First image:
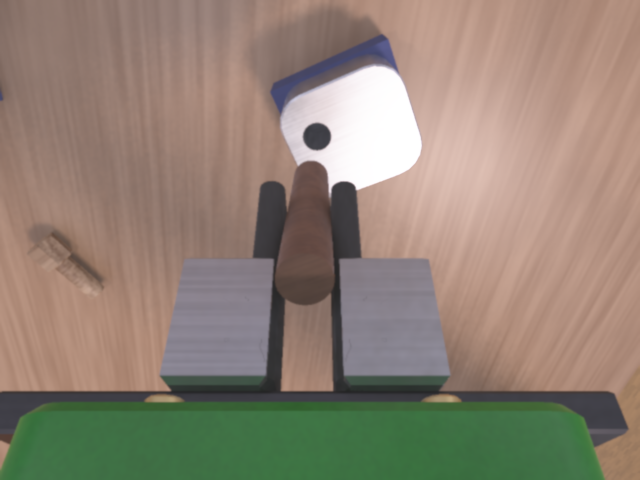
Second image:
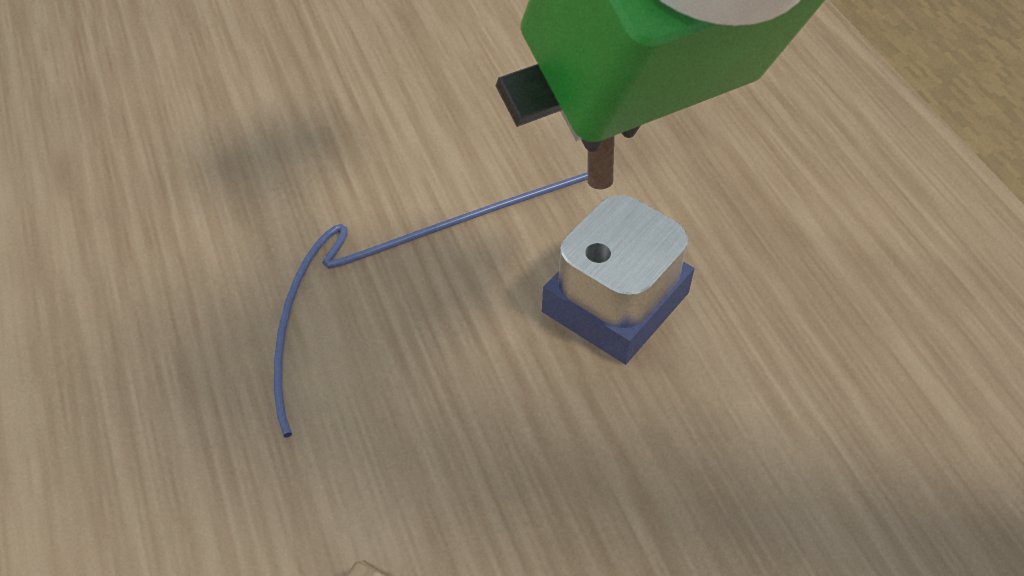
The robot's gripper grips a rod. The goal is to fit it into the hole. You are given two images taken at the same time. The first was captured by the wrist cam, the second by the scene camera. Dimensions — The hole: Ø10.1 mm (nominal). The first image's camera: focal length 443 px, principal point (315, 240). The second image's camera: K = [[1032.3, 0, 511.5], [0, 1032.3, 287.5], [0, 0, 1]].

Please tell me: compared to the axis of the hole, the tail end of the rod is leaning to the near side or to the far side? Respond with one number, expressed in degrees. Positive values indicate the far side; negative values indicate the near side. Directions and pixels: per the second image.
5
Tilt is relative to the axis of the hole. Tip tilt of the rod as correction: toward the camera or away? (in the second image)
As correction, the tip should be tilted 5° away from the camera.
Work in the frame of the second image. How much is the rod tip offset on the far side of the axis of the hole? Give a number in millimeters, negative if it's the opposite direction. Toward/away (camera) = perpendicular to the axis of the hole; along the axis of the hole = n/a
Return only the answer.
0
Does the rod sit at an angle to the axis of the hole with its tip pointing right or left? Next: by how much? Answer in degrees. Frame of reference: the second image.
4° right
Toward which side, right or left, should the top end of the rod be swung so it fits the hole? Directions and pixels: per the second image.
right
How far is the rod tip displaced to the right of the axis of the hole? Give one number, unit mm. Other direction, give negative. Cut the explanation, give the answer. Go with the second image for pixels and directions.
-2
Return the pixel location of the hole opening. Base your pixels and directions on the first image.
(317, 136)
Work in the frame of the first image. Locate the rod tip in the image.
(311, 177)
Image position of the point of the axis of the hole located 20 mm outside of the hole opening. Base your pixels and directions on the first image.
(317, 156)
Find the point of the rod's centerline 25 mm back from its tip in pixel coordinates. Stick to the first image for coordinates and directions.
(309, 209)
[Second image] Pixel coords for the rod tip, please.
(600, 180)
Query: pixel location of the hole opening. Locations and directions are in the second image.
(598, 252)
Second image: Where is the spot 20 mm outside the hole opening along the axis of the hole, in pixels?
(602, 218)
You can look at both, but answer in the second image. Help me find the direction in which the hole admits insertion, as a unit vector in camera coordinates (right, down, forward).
[-0.01, 0.62, 0.79]
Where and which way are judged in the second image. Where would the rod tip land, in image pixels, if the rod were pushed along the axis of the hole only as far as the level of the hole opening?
(592, 252)
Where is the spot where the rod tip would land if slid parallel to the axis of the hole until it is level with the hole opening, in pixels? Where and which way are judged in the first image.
(312, 132)
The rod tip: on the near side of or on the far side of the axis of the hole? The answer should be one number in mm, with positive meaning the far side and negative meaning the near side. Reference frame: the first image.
-1
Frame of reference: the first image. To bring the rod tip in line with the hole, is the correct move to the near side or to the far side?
far side
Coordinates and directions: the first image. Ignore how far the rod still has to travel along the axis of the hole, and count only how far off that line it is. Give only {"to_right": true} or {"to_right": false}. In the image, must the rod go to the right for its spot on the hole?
{"to_right": true}
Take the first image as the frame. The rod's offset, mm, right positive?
-2 mm
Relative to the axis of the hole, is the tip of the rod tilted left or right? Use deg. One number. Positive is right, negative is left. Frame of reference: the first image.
1
